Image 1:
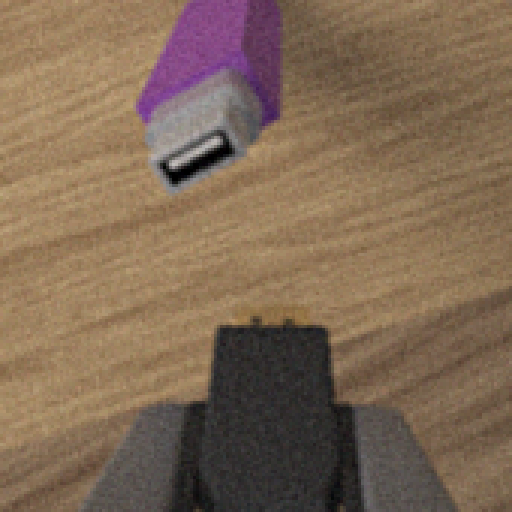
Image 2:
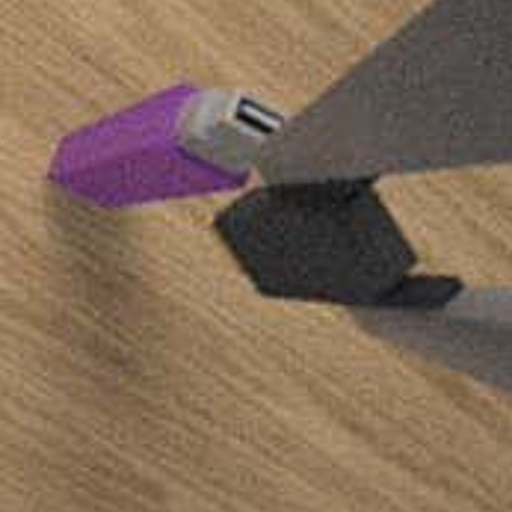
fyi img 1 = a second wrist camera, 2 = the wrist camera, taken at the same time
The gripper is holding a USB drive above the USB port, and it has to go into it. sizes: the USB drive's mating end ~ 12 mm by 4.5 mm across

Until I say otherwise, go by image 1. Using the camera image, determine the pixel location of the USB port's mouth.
[197, 158]
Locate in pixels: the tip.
[272, 317]
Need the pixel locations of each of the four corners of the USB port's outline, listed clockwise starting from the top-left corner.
[156, 163], [222, 127], [237, 152], [172, 187]
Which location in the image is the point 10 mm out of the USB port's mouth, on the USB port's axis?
[192, 178]
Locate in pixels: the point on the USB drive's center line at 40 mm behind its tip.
[270, 465]
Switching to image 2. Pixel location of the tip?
[230, 243]
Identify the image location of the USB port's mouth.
[264, 121]
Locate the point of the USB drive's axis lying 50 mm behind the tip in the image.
[370, 240]
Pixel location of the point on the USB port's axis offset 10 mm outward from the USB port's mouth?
[286, 115]
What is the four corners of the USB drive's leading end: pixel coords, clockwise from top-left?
[202, 223], [221, 209], [256, 262], [238, 276]
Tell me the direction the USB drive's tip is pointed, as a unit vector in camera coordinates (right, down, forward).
[-0.41, 0.02, 0.91]
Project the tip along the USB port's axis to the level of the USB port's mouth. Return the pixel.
[209, 243]
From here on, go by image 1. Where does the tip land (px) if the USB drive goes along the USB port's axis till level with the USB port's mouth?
[273, 290]
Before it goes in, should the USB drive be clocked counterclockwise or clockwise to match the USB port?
counterclockwise
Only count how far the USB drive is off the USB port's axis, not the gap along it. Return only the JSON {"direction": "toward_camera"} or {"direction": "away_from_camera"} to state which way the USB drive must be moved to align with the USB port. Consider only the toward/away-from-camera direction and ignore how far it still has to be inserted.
{"direction": "toward_camera"}
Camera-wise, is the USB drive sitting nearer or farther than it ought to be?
farther
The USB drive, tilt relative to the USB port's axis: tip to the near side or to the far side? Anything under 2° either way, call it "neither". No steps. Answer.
neither
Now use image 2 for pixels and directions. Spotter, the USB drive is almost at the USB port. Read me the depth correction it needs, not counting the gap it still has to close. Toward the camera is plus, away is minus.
-16 mm
